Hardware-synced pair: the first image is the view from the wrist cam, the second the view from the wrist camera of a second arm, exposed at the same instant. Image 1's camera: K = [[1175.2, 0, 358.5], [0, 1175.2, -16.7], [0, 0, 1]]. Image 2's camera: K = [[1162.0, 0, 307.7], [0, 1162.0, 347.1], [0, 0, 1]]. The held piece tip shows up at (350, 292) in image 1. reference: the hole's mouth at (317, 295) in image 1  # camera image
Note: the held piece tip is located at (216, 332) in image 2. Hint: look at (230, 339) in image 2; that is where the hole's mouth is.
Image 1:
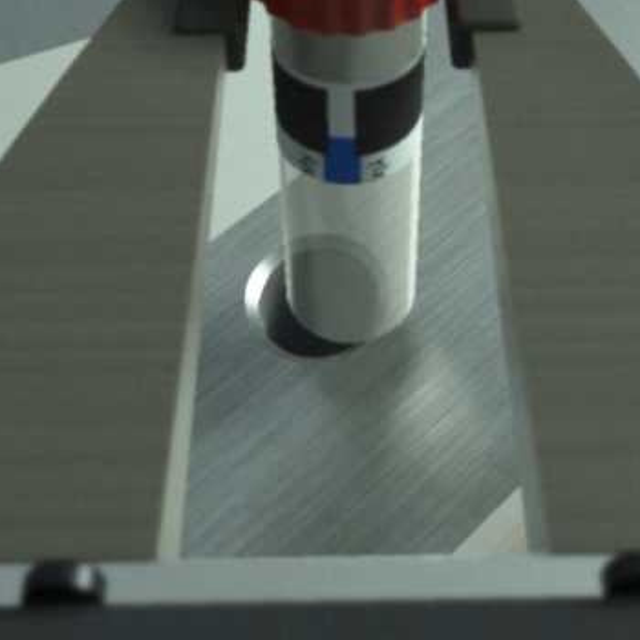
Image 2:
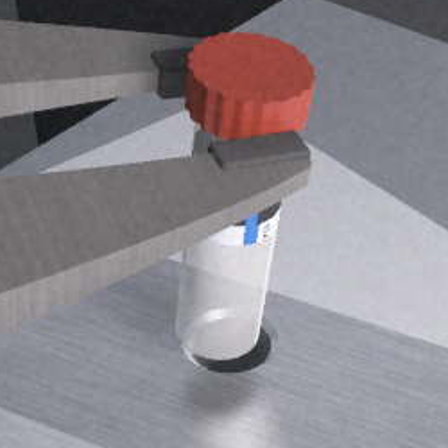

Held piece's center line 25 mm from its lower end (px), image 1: (349, 175)
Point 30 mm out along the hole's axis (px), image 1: (290, 179)
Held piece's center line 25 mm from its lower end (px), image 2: (228, 247)
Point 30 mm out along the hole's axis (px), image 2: (226, 236)
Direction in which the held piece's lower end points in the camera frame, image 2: [-0.15, 0.69, 0.71]
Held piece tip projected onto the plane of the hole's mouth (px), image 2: (218, 362)
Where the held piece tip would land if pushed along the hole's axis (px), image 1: (357, 324)

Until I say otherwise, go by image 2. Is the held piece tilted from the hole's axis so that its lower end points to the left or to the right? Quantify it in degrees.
7.0° left

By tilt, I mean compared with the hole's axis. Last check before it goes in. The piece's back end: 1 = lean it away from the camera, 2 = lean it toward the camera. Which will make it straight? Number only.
1

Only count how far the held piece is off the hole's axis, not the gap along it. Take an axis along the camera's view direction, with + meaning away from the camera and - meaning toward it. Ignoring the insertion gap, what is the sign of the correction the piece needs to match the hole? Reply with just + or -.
+

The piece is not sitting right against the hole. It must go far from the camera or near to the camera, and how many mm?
Far from the camera, by 7.6 mm.

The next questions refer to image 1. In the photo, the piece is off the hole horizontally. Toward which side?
The right side
